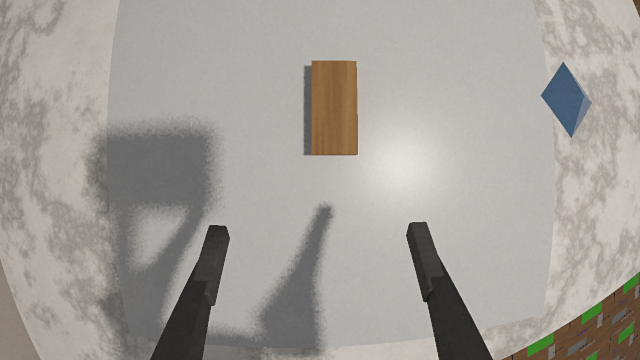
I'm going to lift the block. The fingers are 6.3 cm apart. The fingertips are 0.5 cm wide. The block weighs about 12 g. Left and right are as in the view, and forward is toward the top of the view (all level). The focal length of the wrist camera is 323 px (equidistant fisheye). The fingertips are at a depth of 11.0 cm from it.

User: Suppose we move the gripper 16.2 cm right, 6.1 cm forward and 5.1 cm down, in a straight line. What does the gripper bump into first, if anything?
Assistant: Nothing

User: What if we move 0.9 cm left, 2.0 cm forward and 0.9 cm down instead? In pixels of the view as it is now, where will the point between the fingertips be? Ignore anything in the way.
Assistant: (292, 173)

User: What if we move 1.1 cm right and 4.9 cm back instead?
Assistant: (346, 353)

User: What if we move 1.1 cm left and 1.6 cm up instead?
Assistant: (280, 242)
